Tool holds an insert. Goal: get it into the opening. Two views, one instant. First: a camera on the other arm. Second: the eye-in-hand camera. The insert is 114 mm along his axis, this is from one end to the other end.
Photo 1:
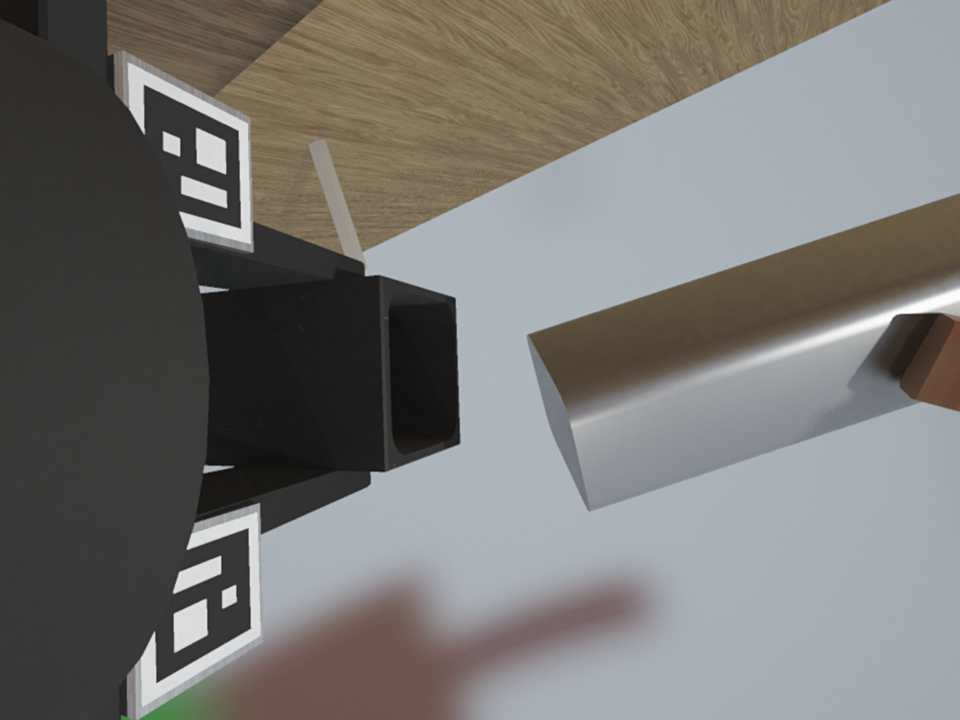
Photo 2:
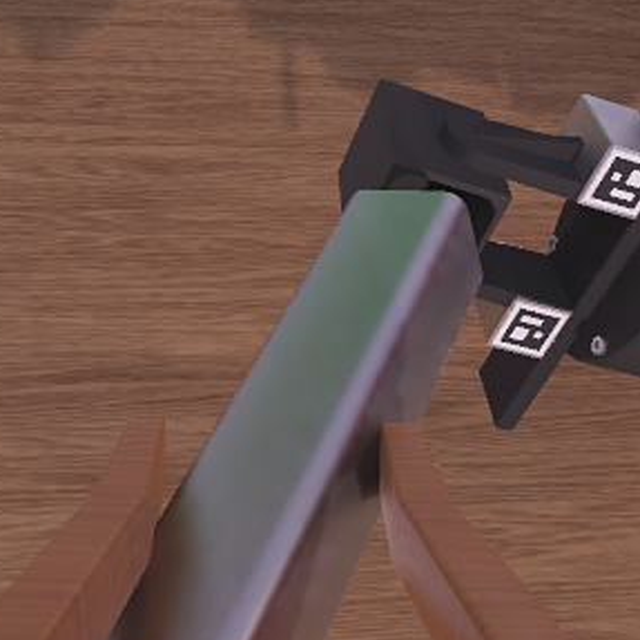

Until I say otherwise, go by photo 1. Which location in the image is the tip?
(556, 420)

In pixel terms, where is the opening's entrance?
(427, 371)

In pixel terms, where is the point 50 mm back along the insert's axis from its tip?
(818, 334)

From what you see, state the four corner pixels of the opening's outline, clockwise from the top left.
(387, 287), (453, 304), (457, 437), (392, 459)

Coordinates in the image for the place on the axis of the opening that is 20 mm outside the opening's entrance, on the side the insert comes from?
(536, 368)

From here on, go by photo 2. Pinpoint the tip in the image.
(416, 239)

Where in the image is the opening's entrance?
(427, 231)

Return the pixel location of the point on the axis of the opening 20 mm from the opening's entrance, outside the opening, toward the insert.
(437, 281)

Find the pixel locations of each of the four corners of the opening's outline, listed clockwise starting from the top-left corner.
(398, 169), (503, 202), (453, 288), (354, 258)

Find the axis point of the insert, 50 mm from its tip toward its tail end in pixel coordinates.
(328, 411)

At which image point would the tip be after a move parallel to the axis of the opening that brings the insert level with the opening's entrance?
(407, 188)

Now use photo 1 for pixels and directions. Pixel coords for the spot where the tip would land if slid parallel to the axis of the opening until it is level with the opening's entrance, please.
(449, 420)

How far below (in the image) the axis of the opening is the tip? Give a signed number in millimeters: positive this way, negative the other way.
+9

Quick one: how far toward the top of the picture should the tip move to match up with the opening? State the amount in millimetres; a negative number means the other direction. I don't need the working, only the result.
+9

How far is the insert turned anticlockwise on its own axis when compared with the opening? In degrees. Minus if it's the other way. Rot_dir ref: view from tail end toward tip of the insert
+36

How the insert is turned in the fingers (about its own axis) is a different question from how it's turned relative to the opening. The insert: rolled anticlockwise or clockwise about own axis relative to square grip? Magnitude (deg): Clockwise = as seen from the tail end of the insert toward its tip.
anticlockwise, 19°

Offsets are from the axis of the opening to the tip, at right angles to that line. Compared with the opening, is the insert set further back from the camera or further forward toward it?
Further back

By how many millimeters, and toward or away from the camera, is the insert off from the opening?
10 mm away from the camera.

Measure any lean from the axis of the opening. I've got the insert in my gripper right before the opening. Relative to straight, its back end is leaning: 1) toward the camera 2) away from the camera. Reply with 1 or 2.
2

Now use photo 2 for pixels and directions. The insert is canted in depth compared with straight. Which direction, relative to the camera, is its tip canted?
Toward the camera

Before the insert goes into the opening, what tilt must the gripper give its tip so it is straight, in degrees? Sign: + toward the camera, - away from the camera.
-3°

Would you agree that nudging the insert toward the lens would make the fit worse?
Yes

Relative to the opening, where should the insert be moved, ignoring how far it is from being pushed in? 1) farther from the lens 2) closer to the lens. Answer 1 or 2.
1
